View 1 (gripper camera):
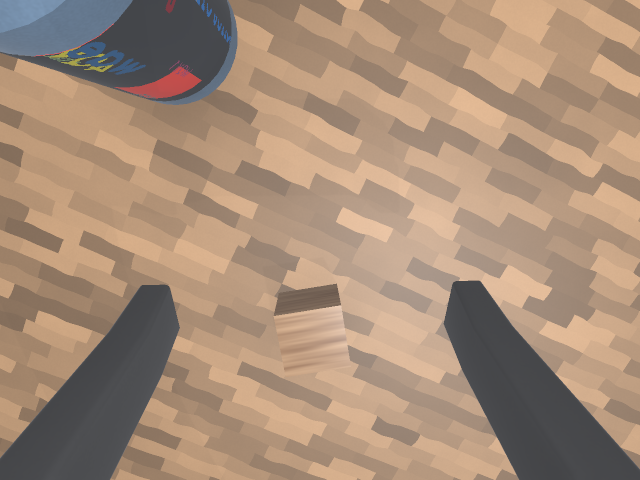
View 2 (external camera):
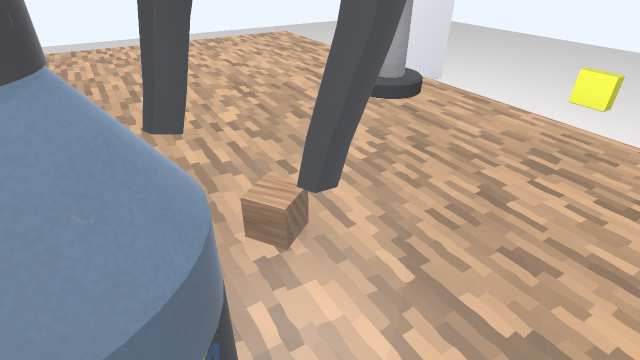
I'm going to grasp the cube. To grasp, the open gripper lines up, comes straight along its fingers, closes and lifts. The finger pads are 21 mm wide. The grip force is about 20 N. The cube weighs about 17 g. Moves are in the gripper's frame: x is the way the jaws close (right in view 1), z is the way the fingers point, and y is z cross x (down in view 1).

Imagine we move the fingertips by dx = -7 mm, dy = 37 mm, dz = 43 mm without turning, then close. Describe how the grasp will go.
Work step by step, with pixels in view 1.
Open fingertips: (199, 307) and (394, 304)
Their height above the table: 15 mm
Way in: clear.
The fingers overlap it by 20 mm from their tips.
Width at the pads: 32 mm
Once gripped, the pads press on it head-on.
Weight: about 17 g
Center of mass: (312, 327)
The pads can hold that.
Answer: It's held firmly, and lifts cleanly.

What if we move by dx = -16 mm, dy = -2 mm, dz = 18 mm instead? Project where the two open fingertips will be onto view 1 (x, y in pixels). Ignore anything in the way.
(146, 272) and (394, 269)

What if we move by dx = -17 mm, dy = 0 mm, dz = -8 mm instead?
(116, 324) and (404, 320)

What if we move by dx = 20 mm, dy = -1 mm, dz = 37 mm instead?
(247, 245) and (470, 242)

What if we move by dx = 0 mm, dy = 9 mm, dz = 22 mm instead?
(194, 288) and (428, 285)
